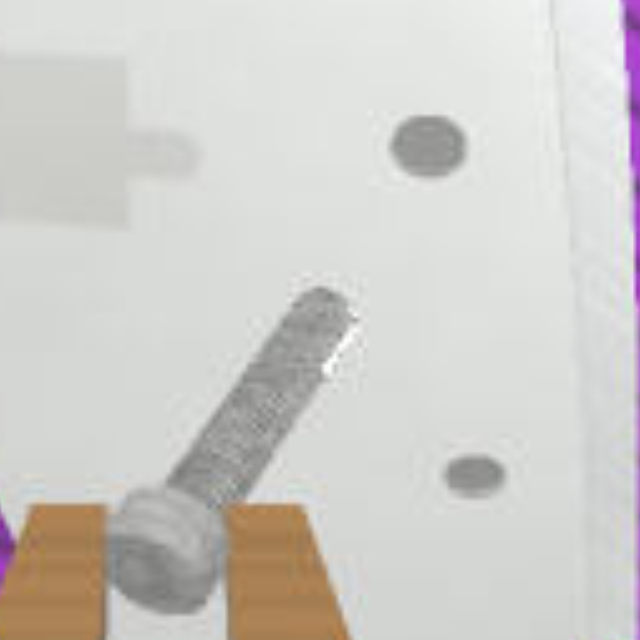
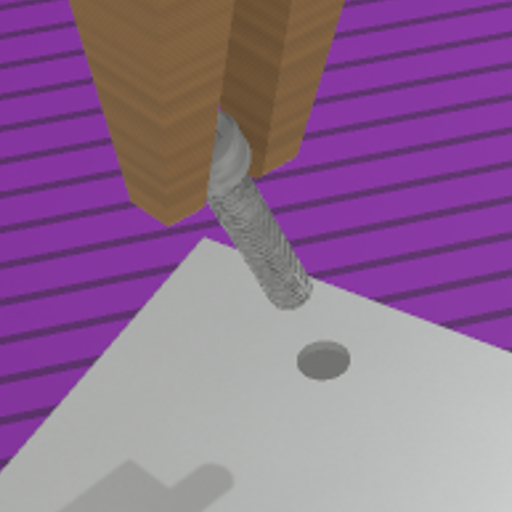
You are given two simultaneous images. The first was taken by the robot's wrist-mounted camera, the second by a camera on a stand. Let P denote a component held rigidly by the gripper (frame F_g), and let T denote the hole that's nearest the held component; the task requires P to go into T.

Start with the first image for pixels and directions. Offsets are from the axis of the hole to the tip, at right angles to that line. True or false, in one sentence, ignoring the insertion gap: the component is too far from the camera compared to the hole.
True, it is too far from the camera.
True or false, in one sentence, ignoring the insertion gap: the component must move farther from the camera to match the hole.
False, it must not move farther from the camera.
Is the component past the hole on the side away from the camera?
Yes
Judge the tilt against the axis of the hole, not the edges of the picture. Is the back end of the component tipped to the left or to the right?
left
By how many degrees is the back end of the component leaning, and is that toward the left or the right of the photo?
18°, toward the left.
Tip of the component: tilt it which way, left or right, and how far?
18° to the left
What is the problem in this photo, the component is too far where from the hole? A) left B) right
A
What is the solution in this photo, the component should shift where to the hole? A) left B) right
B
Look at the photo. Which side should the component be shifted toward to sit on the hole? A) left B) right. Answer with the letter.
B
